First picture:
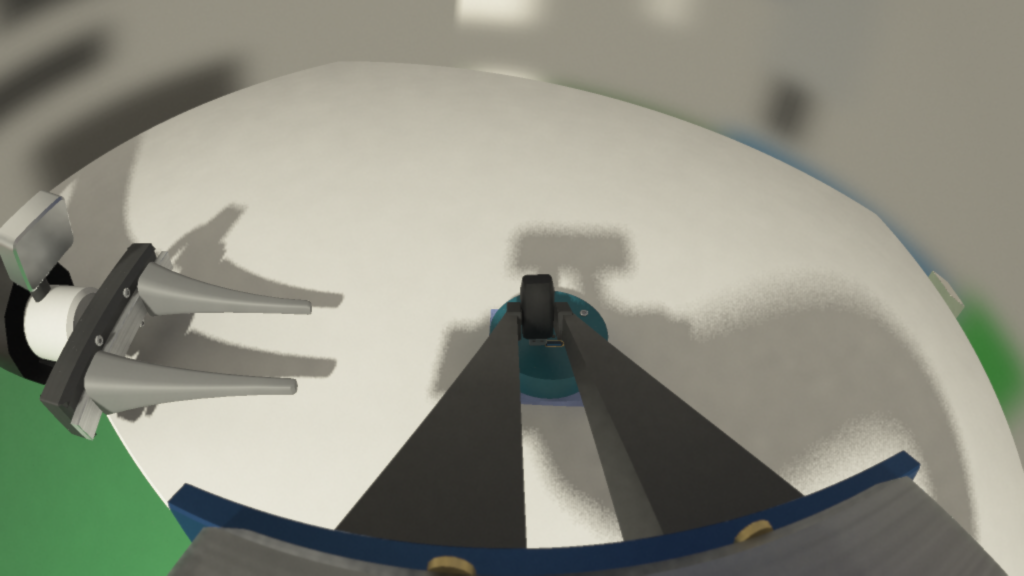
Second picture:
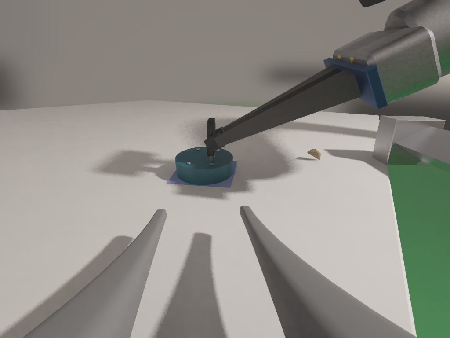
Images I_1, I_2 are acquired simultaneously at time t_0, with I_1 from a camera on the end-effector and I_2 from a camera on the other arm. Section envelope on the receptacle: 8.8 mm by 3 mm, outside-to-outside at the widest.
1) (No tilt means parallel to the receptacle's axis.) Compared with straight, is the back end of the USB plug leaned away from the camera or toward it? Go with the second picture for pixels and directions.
Toward the camera

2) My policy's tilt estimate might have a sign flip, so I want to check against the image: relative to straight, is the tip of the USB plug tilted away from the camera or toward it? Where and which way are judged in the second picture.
The tip is tilted away from the camera.

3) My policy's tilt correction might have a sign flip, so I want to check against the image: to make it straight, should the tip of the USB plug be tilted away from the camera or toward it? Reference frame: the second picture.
The tip should be tilted toward the camera.

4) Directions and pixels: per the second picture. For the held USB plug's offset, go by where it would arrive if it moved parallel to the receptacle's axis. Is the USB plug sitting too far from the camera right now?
No

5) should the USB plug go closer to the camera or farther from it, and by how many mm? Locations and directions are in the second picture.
farther from the camera, 8 mm

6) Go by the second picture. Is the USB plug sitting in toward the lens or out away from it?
in

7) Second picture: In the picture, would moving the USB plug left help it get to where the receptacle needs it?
No

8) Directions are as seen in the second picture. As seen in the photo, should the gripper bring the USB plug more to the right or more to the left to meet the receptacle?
It should bring it more to the right.

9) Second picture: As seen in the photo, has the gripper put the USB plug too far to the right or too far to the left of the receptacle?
It has put it too far to the left.
